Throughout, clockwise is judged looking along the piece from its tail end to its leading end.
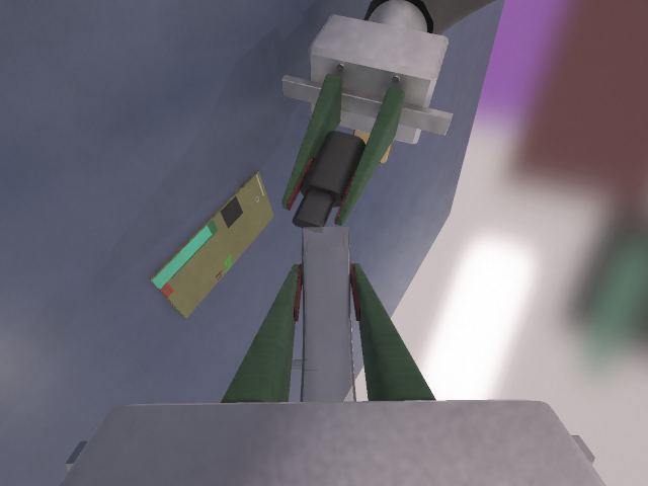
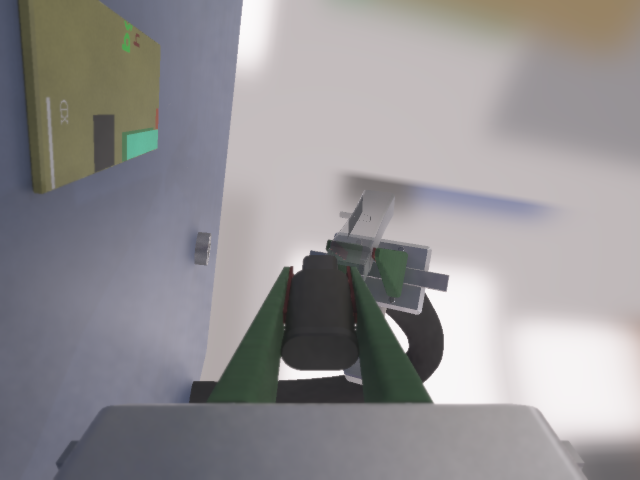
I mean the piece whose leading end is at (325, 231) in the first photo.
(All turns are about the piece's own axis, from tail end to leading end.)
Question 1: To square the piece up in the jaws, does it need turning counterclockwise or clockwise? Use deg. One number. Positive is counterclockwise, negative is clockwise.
0

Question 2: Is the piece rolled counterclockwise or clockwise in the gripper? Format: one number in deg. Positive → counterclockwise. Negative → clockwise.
0
